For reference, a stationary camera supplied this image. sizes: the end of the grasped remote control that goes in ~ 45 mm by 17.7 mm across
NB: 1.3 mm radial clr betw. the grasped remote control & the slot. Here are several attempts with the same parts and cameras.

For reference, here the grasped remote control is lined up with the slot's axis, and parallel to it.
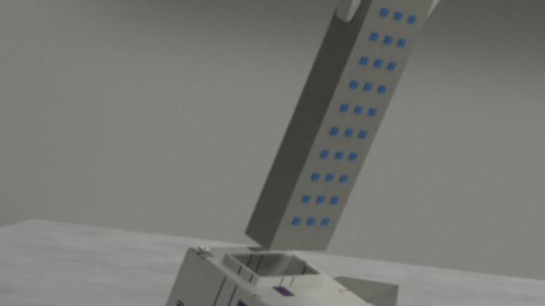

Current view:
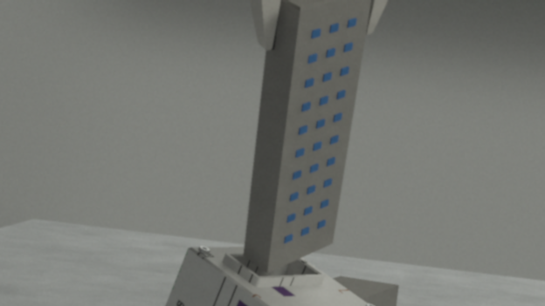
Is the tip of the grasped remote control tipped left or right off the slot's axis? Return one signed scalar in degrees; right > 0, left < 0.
12
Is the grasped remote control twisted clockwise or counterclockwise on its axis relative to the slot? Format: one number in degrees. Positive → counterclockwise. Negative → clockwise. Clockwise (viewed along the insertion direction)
0
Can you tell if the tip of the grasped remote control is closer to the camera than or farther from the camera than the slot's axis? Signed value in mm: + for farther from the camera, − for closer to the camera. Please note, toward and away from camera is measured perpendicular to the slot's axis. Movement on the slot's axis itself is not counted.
1
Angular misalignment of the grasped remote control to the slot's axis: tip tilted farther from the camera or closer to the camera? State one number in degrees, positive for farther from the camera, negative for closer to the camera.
17
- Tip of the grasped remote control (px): (288, 251)
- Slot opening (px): (276, 264)

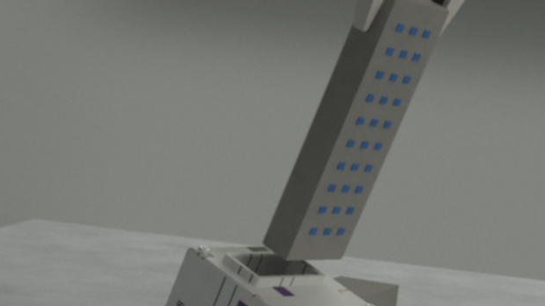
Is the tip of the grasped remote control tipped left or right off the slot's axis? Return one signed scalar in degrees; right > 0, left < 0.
0
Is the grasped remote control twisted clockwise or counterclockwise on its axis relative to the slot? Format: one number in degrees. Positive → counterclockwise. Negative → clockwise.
0
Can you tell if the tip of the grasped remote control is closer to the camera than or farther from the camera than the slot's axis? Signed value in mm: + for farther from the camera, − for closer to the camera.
12
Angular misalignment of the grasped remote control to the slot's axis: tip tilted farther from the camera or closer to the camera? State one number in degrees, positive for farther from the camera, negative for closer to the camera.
0
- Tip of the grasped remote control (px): (302, 252)
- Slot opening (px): (276, 264)

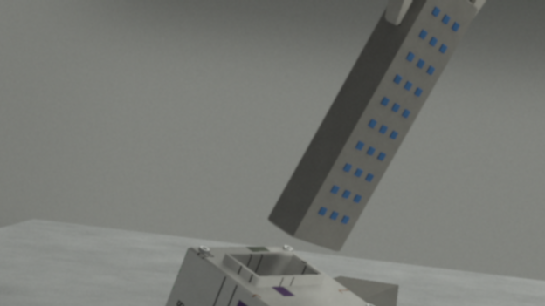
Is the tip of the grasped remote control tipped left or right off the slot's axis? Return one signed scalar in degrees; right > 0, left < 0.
-7
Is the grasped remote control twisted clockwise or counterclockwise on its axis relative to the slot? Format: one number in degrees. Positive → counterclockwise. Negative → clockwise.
2
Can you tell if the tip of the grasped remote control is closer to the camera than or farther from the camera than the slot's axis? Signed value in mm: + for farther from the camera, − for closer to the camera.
-5
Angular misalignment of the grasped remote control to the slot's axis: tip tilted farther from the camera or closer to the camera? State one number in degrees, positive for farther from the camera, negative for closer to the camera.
-10
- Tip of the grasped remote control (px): (303, 236)
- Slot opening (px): (276, 264)

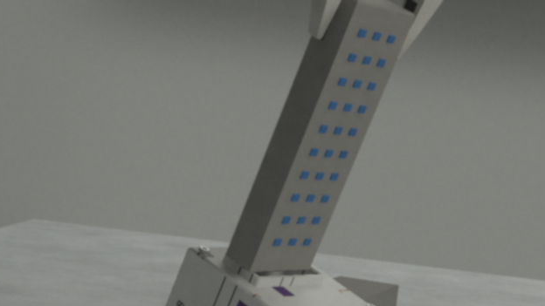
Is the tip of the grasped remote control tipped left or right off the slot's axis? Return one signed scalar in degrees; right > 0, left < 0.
1
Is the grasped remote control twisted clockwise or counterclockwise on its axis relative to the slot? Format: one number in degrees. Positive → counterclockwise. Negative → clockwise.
-1
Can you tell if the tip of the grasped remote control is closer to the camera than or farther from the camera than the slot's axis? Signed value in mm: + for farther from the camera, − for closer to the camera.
-5
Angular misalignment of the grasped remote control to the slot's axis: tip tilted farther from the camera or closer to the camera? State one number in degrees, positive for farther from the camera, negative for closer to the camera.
0
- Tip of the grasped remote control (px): (267, 263)
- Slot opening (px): (276, 264)

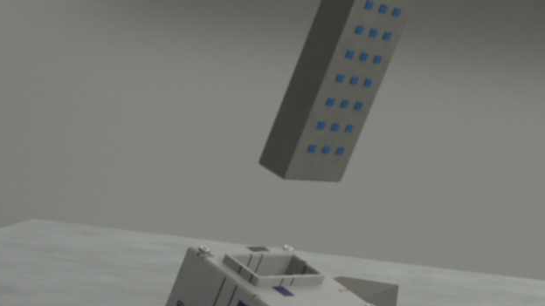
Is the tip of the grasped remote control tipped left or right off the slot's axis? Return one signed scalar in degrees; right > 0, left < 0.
1
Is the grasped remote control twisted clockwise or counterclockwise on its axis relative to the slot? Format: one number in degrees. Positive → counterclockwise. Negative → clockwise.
1
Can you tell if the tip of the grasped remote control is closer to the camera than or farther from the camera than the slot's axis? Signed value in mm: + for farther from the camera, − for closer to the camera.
-3
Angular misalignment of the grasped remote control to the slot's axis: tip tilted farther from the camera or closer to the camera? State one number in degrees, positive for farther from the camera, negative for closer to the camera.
-1
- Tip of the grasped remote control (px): (299, 173)
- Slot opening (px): (276, 264)

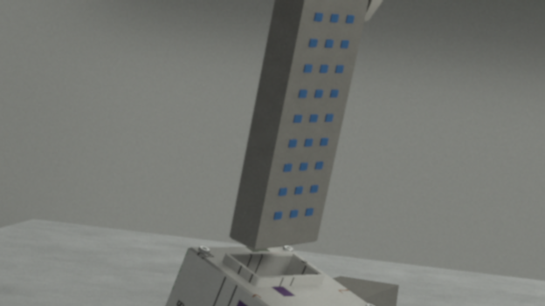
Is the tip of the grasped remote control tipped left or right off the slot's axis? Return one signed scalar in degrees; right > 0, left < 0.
11
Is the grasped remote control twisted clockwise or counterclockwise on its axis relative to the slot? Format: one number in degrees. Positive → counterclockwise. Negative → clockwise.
-1
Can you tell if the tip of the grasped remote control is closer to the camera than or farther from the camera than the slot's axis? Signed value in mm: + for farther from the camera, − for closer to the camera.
-7
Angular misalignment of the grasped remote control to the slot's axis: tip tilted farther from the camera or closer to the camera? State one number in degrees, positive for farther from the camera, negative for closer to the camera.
0
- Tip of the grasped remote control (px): (273, 240)
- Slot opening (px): (276, 264)

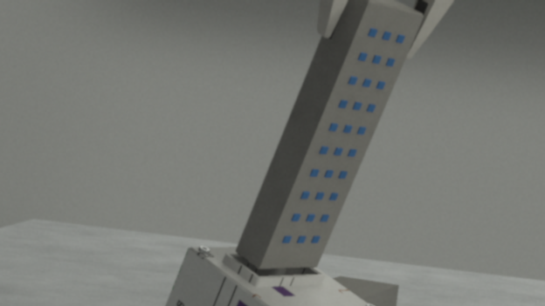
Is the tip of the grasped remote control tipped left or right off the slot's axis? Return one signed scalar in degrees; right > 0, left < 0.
0
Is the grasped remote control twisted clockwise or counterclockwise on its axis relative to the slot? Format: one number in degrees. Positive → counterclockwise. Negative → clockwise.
0
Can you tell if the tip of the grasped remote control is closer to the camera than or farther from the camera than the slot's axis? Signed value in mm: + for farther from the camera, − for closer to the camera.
1
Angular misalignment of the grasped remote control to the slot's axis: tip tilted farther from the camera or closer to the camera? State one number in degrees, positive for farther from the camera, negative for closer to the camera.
0
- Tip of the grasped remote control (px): (276, 260)
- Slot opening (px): (276, 264)
